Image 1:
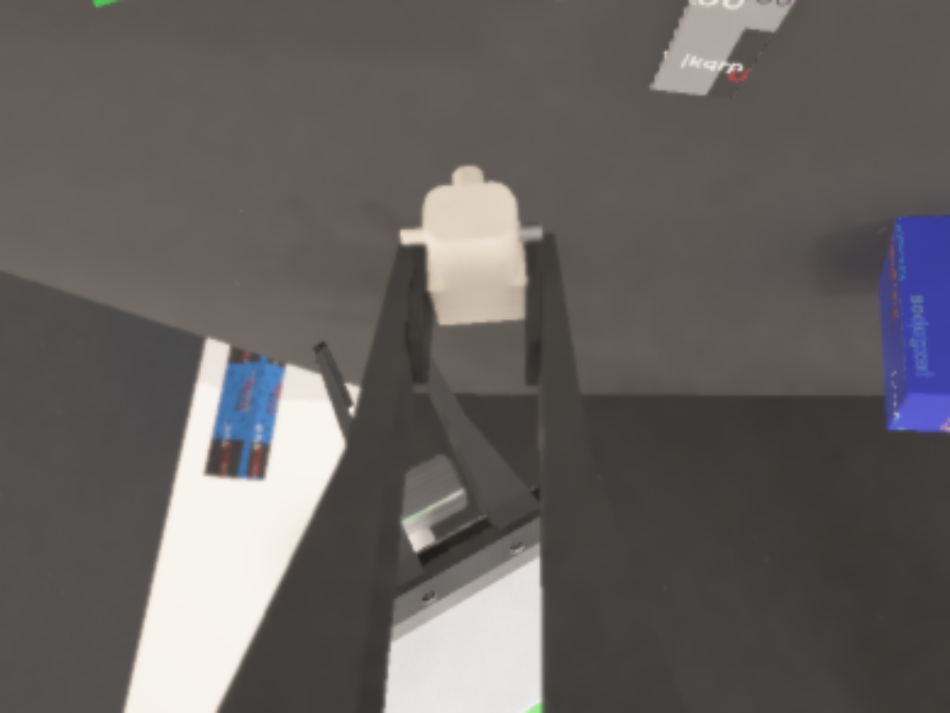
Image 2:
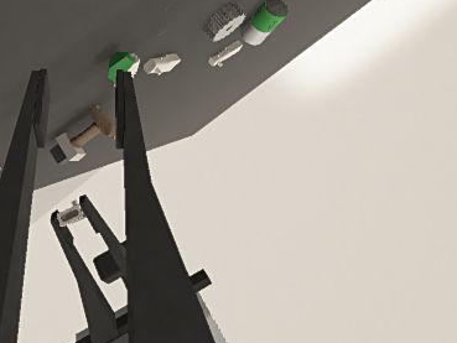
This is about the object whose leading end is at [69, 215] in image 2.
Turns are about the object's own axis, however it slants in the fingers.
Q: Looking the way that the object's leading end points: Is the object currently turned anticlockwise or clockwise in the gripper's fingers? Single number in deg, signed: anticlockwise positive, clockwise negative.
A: 5

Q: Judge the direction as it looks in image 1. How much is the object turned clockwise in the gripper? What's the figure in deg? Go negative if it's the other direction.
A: -5
